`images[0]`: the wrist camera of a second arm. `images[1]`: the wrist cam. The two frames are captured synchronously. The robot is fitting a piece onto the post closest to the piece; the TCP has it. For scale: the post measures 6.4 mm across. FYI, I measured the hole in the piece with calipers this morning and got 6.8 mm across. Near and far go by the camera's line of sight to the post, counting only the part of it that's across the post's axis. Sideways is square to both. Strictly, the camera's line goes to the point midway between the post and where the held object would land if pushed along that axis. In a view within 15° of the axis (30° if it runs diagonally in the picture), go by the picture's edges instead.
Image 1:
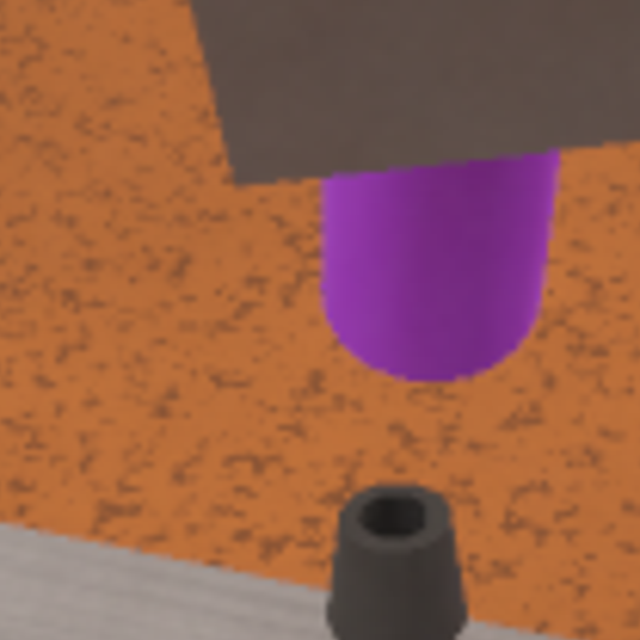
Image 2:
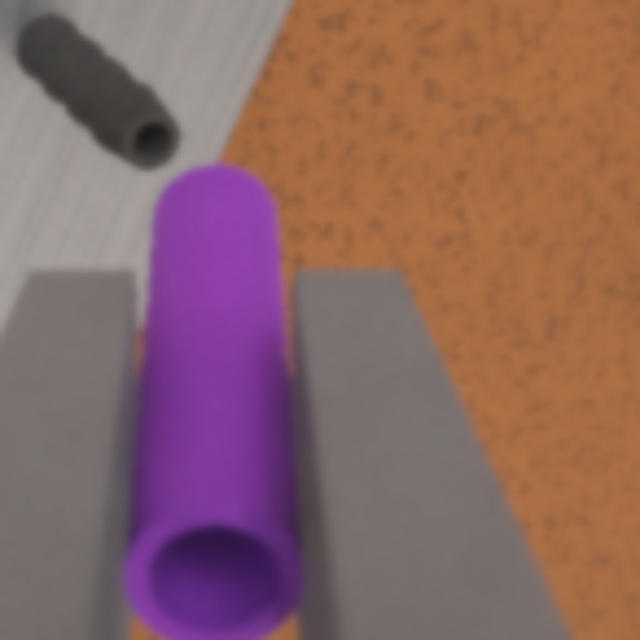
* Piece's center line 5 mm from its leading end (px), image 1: (435, 226)
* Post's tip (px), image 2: (152, 141)
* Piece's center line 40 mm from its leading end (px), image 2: (214, 547)
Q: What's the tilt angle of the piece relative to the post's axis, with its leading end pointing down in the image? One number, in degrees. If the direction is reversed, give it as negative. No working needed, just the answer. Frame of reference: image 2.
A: -18
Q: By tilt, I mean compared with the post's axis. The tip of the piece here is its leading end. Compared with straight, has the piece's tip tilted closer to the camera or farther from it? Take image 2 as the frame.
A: Farther from the camera.
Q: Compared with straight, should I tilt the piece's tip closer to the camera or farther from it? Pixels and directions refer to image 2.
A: Closer to the camera.
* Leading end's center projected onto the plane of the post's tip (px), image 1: (434, 513)
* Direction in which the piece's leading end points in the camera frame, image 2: [0.00, -0.46, 0.89]
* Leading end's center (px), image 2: (214, 220)
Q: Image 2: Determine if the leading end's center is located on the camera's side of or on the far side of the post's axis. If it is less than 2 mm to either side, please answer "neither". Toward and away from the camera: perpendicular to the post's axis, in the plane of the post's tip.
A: neither
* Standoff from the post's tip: 11.8 mm
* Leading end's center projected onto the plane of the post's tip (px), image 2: (151, 161)
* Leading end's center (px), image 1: (431, 290)
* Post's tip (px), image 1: (394, 516)
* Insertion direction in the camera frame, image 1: [0.10, 0.75, 0.66]
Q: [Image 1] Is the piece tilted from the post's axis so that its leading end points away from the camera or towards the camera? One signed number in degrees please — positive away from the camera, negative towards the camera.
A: 25
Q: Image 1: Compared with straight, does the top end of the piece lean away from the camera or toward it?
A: toward
